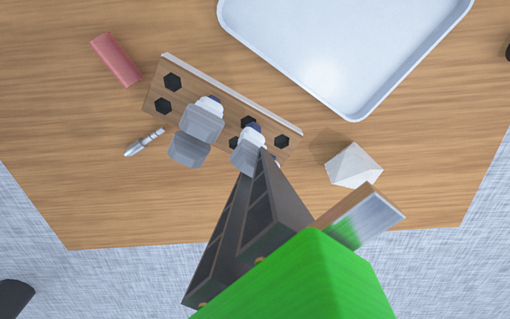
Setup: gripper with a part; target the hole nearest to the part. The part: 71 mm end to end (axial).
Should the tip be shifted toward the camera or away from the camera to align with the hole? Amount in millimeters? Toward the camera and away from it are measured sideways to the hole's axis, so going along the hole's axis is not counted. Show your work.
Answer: Tip at (252, 129), hole at (248, 123)
Gap along the axis ≈ 4.3 mm
Pushed straight in, it lands at (252, 127)
Its miss has a component of 3.6 px away from the camera
Scale that way ≈ 1.0 px/mm
Offset = 3.6 / 1.0 = 3.6 mm
So: toward, 3.6 mm

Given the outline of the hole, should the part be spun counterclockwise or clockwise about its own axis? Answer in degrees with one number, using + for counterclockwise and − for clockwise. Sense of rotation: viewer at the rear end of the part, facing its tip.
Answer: 5
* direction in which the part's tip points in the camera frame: [0.00, -0.51, 0.86]
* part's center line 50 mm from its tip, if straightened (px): (252, 156)
